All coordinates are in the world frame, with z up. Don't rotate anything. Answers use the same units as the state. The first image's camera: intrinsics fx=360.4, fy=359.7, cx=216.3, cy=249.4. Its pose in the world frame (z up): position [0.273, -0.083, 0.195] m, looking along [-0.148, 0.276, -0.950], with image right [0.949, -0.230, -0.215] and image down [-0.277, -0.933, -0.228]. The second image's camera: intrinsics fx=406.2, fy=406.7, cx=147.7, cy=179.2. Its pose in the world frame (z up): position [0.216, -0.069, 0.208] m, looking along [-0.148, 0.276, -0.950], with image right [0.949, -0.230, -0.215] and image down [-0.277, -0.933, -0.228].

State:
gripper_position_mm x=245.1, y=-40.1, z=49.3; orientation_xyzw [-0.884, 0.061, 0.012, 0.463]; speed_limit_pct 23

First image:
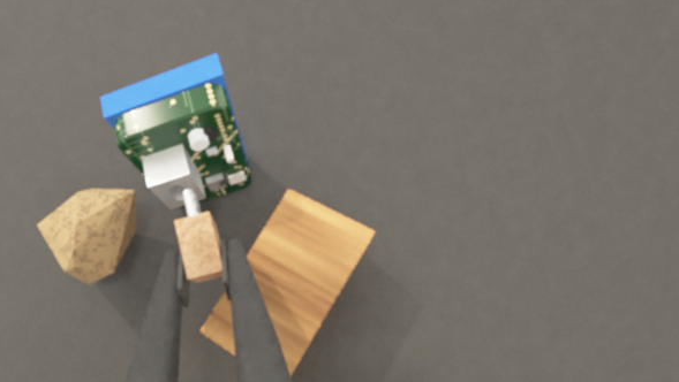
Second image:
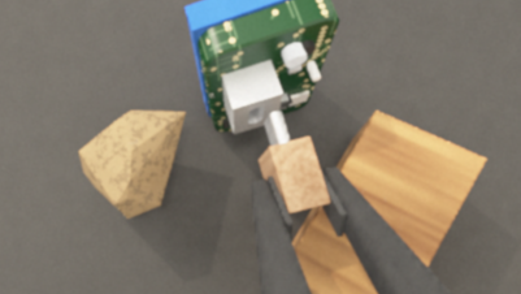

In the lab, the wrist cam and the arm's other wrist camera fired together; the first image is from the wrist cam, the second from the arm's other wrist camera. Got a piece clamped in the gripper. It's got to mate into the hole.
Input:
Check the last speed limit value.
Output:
23%
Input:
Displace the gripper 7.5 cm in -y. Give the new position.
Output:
x=245.1, y=-115.1, z=49.3
